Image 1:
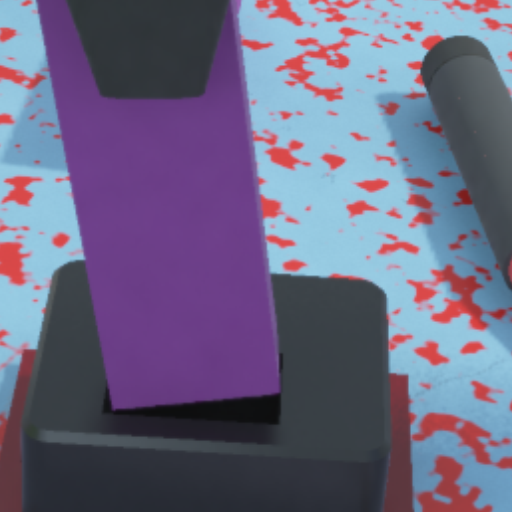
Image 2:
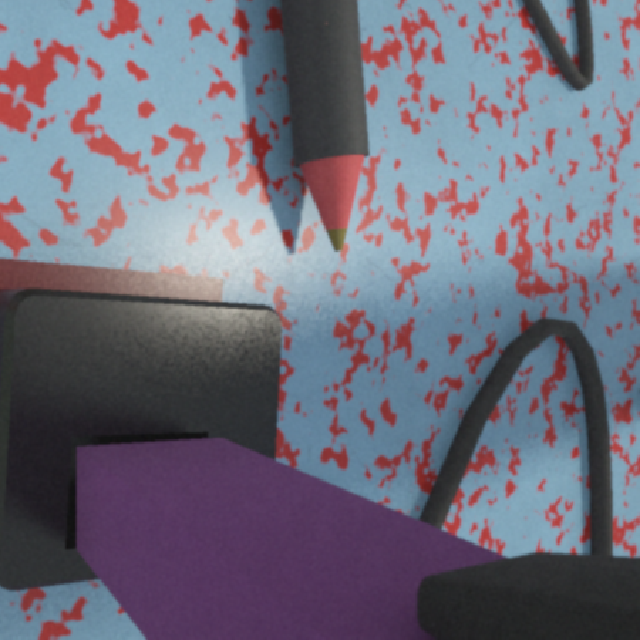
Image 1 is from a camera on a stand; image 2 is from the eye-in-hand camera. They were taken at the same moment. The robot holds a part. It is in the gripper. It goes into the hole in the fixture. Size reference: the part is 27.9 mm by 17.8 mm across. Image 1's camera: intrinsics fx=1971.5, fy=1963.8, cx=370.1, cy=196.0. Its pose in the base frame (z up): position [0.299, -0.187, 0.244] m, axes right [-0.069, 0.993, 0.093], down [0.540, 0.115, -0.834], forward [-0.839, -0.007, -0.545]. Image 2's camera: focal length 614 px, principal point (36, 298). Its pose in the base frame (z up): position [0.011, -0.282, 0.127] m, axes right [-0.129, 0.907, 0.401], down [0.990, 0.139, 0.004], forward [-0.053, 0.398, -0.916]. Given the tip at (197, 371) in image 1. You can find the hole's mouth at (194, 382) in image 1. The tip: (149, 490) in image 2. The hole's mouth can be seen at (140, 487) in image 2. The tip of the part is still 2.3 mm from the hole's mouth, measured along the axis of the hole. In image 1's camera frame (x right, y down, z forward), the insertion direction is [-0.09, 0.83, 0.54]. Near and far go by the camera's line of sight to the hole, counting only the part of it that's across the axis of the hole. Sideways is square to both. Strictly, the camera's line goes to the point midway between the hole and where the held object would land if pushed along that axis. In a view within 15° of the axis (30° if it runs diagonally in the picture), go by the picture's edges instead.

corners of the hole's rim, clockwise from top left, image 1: (113, 342), (283, 353), (280, 424), (101, 413)
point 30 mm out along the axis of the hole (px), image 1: (203, 238)
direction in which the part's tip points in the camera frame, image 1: [0.07, 0.83, 0.56]
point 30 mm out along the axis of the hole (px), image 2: (261, 549)
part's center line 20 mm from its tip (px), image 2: (206, 532)
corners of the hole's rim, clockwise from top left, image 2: (71, 436), (208, 431), (203, 533), (65, 549)
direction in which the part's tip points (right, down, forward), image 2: [-0.25, 0.00, 0.97]
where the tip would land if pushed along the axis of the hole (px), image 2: (142, 486)
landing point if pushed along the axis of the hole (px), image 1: (196, 382)
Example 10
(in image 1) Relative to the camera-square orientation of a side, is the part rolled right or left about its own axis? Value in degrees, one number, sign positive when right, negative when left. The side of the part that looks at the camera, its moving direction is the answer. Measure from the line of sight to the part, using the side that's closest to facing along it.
-6
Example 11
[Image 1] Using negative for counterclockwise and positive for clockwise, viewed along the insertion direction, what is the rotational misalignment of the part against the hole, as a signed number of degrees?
-3°
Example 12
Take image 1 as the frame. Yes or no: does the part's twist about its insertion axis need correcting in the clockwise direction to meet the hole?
Yes
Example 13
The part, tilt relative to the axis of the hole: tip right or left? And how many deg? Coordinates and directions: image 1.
9° right
